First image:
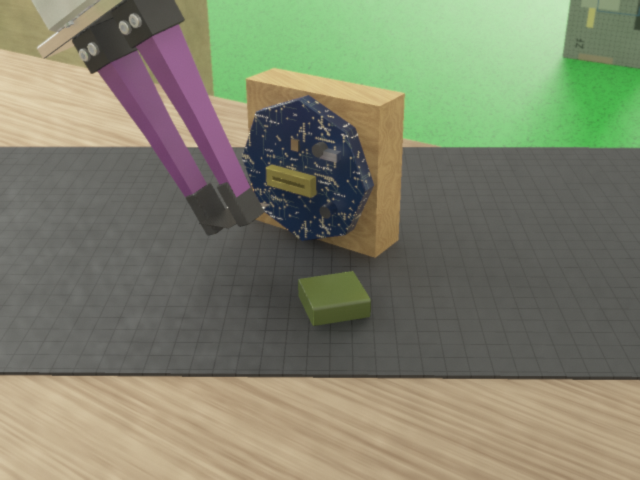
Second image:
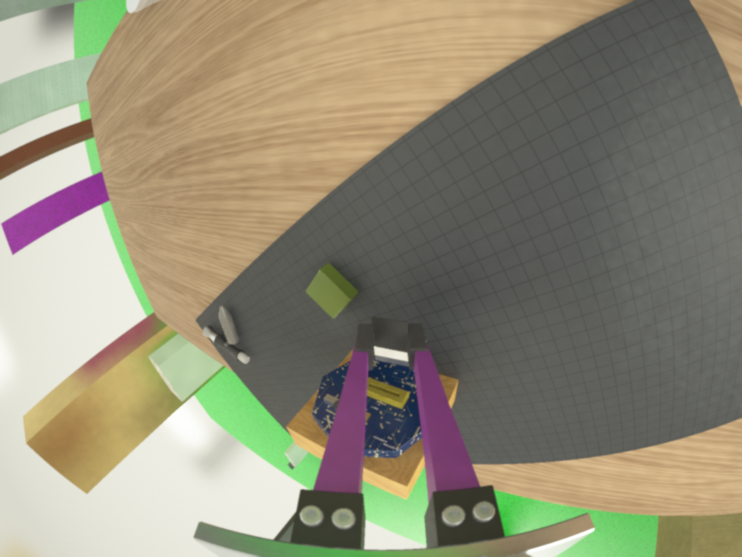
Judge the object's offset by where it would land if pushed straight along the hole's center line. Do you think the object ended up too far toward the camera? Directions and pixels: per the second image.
No

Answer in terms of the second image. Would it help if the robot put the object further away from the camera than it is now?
No

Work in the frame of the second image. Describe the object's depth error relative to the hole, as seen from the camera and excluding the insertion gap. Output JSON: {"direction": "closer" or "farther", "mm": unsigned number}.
{"direction": "farther", "mm": 1.3}

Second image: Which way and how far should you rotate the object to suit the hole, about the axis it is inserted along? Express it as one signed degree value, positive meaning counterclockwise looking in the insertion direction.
-9°

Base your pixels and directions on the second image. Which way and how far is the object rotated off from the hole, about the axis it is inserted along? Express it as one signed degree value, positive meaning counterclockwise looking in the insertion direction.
+9°

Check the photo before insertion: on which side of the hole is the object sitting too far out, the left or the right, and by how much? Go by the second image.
The right, 5.3 mm

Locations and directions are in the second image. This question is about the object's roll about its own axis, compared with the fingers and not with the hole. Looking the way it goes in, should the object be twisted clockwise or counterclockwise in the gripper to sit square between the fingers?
It should be twisted counterclockwise in the gripper.
